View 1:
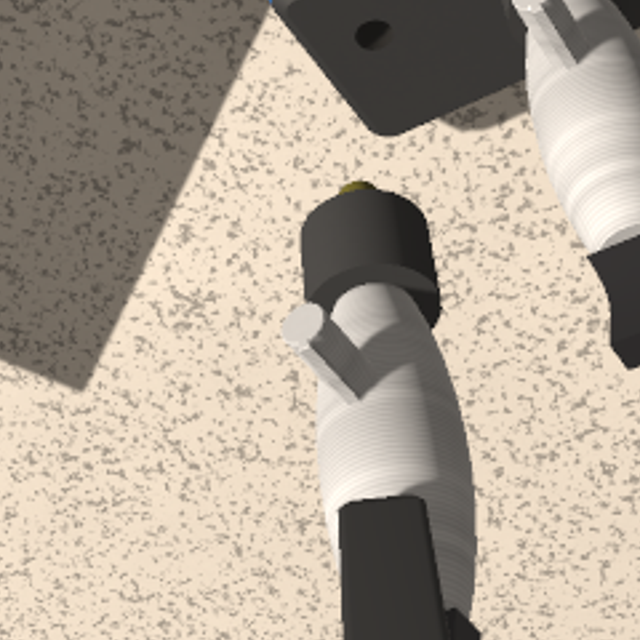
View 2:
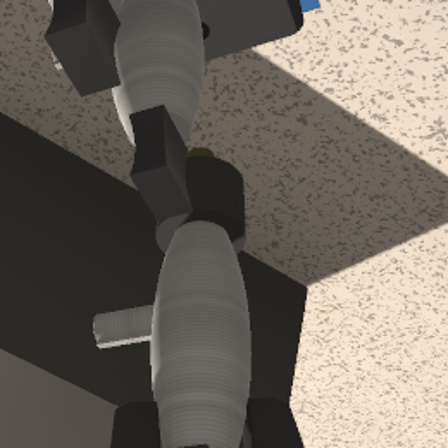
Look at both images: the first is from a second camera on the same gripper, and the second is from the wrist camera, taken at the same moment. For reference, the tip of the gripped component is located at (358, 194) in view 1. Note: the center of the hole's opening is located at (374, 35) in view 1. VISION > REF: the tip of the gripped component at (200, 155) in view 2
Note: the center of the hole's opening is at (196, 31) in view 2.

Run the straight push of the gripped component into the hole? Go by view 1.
No. Tilt the gripped component's tail end 4° farther from the camera, pivoting on its leading end. Move the gripped component 3.8 mm right and 0.6 mm farther from the camera. Then slide it straight in.
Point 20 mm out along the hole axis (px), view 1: (393, 164)
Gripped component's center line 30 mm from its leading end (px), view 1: (391, 442)
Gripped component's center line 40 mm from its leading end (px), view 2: (200, 401)
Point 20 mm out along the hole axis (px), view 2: (204, 118)
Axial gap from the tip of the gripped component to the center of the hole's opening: 24.1 mm
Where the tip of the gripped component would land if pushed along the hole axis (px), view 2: (191, 49)
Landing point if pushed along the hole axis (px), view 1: (339, 36)

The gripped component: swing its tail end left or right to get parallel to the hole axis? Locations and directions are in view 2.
Right

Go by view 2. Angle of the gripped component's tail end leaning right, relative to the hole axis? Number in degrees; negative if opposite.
-4
